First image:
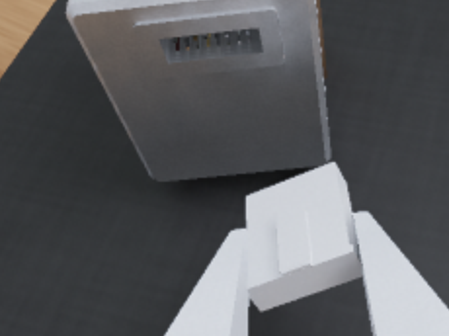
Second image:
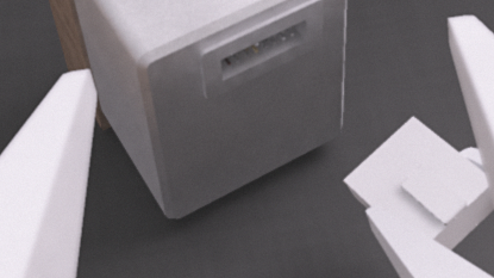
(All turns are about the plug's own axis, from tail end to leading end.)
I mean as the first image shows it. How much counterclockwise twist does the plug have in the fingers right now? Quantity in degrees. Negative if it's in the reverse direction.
16

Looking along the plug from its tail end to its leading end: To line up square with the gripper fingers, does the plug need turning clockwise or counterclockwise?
clockwise
